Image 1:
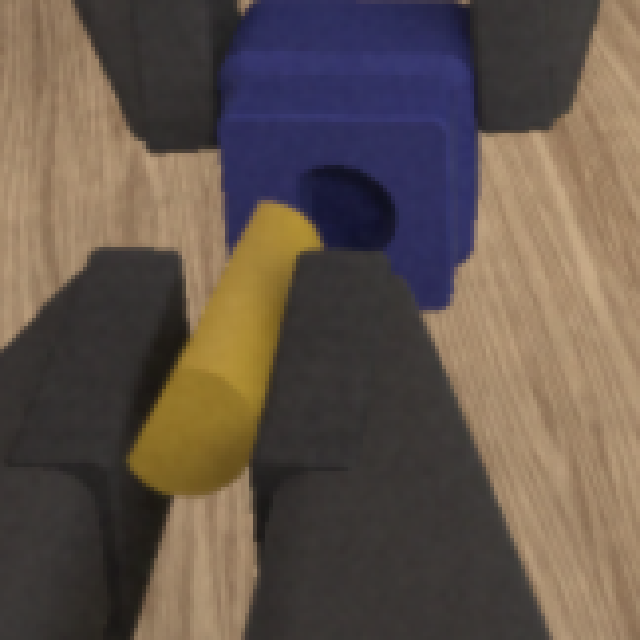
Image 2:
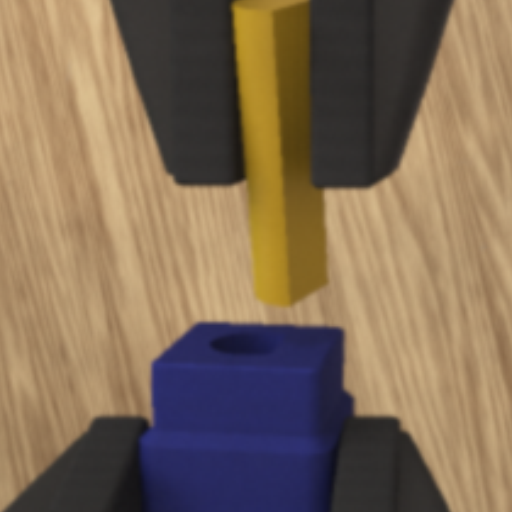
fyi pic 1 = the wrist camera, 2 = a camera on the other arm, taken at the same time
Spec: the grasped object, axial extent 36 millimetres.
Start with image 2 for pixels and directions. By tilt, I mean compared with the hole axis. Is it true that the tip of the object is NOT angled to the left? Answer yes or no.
yes
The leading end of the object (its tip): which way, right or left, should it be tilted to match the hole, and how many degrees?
Left, 3°
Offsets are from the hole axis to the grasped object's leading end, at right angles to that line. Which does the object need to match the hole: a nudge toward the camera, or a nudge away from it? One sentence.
It needs a nudge away from the camera.
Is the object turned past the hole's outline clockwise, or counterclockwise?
clockwise
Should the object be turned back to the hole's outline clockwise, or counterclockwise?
counterclockwise
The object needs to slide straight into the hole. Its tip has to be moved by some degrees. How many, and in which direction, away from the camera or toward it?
12 degrees, toward the camera.
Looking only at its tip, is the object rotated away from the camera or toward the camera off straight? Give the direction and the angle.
Away from the camera, 12°
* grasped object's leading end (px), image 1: [267, 254]
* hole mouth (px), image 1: [337, 217]
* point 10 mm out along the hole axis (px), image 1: [323, 277]
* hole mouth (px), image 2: [253, 343]
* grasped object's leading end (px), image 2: [292, 290]
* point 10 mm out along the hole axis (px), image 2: [252, 266]
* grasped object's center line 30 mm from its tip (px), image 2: [278, 55]
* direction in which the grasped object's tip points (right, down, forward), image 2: [0.01, 0.93, 0.37]
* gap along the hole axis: 7 mm
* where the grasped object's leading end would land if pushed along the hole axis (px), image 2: [292, 345]
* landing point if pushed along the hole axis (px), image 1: [279, 211]
